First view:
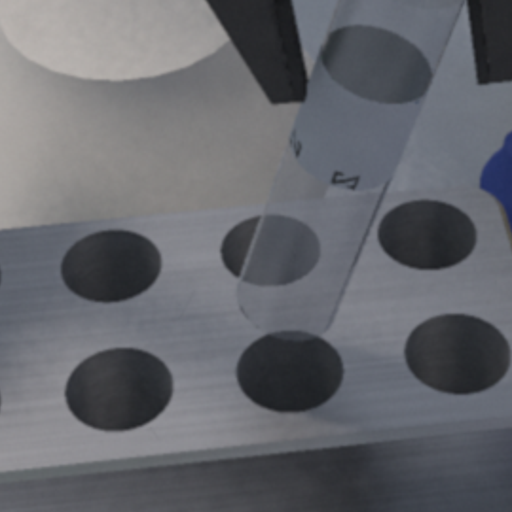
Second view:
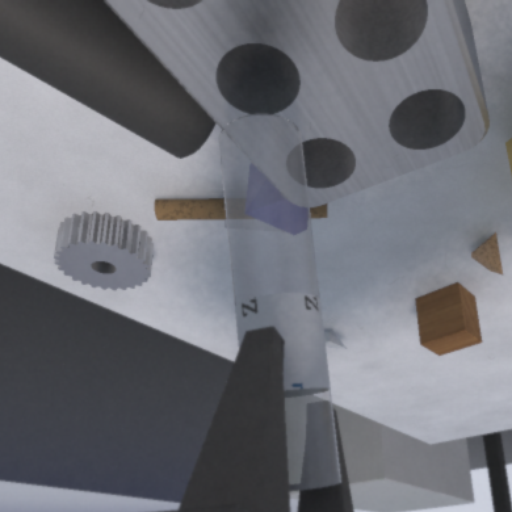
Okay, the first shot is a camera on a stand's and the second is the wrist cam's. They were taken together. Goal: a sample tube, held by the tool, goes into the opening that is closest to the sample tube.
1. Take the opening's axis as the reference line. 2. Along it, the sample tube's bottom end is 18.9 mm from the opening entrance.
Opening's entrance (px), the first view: [289, 370]
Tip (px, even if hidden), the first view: [285, 303]
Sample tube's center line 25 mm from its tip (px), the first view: [318, 216]
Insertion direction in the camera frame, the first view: [0.01, 0.79, 0.62]
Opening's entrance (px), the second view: [258, 81]
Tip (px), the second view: [259, 135]
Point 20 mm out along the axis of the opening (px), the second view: [258, 141]
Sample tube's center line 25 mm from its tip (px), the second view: [270, 233]
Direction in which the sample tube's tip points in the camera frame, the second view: [-0.11, -0.99, 0.11]
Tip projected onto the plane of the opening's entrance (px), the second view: [260, 78]
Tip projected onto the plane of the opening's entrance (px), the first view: [286, 367]
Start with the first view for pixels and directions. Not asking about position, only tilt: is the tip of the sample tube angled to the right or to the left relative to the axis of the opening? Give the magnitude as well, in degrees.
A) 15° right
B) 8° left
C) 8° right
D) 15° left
D
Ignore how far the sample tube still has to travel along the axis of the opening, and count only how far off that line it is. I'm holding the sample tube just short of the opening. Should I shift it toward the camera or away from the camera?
I should shift it toward the camera.
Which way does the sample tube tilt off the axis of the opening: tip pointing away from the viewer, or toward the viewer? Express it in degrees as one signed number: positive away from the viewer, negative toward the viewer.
1
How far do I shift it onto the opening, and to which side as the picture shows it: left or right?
0.6 mm to the right
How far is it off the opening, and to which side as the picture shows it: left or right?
0.6 mm to the left
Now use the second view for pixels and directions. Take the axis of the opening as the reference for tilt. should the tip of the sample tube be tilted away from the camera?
yes
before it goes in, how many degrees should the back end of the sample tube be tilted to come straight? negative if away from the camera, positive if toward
+14°
